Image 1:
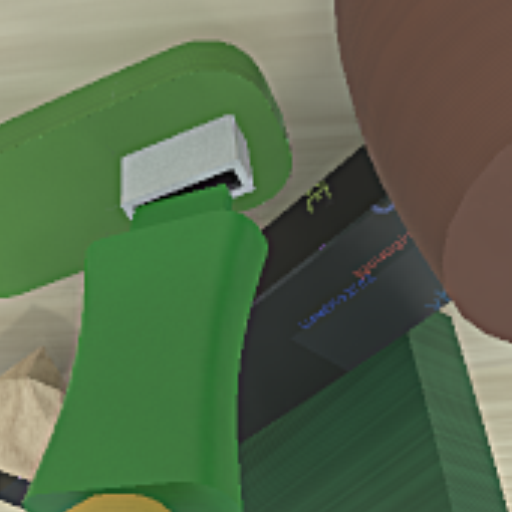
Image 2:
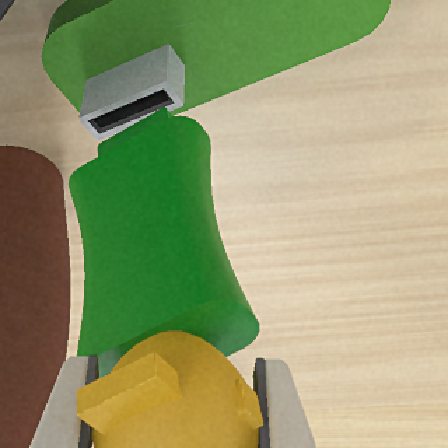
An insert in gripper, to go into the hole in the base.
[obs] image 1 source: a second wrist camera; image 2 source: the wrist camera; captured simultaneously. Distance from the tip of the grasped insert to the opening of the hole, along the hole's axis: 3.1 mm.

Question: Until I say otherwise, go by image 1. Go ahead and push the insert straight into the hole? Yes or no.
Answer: No. Tilt the insert's back end 10 degrees right and 4 degrees toward the camera, pivoting on its tip. Shift the insert 0.7 mm right and 2.0 mm away from the camera. Then push it straight in.
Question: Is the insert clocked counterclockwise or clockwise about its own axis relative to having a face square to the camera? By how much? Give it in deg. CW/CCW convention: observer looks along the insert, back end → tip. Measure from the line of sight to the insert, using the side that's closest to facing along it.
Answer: Counterclockwise, 33 degrees
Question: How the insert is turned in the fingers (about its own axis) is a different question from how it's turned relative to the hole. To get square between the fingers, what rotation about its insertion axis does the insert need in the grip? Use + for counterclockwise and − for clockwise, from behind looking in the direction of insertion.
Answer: -32°
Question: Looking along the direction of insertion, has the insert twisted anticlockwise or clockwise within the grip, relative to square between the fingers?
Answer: anticlockwise
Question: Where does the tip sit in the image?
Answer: [183, 200]
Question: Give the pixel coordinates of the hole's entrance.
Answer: [187, 196]
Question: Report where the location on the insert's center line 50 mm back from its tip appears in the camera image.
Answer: [132, 490]
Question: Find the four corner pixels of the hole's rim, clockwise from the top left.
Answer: [137, 208], [230, 172], [237, 184], [145, 220]
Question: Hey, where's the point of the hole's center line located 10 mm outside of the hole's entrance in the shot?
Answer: [190, 239]
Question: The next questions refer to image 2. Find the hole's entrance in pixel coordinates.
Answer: [130, 112]
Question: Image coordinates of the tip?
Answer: [134, 129]
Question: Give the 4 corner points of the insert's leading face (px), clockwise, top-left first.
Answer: [98, 143], [164, 106], [170, 114], [105, 151]
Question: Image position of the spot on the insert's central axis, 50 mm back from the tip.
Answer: [163, 338]
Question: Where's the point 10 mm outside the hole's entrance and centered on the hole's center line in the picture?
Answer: [126, 147]
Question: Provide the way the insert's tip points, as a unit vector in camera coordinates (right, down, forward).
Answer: [-0.15, -0.59, 0.80]
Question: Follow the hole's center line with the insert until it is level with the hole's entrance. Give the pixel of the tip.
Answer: [135, 118]
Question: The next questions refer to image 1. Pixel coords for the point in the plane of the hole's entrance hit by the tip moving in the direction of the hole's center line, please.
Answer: [182, 187]
